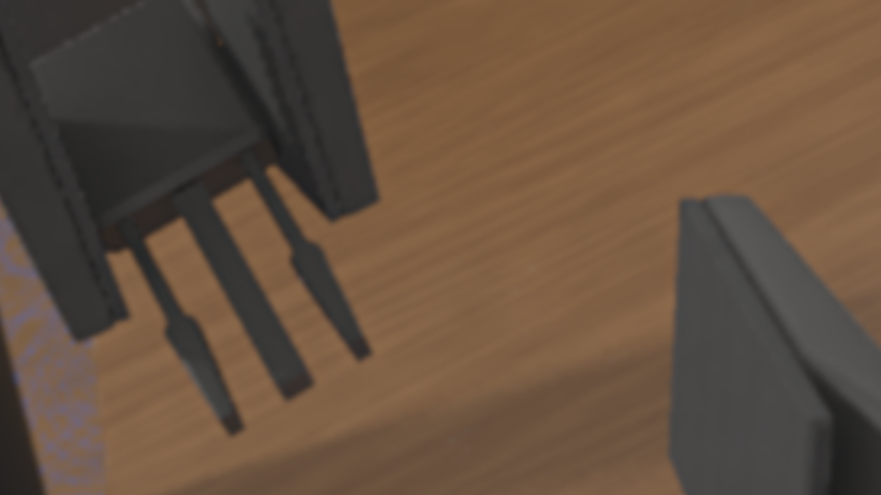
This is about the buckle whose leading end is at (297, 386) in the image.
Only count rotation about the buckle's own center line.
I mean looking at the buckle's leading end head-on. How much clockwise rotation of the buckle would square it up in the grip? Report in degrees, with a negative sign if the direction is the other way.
9.2
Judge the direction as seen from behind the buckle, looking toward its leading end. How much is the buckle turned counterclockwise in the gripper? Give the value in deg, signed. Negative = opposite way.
-9.2
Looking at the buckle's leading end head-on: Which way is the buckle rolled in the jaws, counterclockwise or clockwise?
counterclockwise
